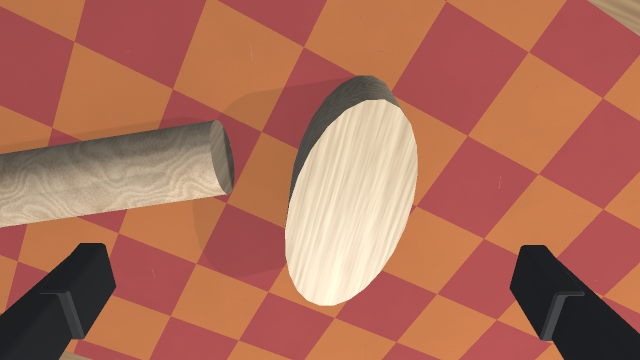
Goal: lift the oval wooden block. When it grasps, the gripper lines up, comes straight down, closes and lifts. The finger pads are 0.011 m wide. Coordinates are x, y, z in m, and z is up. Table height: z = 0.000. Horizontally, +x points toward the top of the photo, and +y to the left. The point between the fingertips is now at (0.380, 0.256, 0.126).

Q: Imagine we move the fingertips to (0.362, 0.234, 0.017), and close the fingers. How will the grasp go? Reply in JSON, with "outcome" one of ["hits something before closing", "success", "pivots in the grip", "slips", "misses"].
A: {"outcome": "success"}

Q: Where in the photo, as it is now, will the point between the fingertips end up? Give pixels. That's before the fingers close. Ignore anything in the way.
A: (358, 155)

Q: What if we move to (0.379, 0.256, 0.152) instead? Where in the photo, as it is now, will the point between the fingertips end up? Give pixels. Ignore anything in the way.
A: (313, 348)

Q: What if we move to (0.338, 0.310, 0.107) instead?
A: (155, 329)

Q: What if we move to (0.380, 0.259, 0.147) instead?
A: (301, 328)

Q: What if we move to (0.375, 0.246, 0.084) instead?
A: (345, 199)

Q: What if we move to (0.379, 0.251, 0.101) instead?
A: (330, 214)

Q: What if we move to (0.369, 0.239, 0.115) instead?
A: (374, 269)

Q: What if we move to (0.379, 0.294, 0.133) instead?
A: (155, 285)
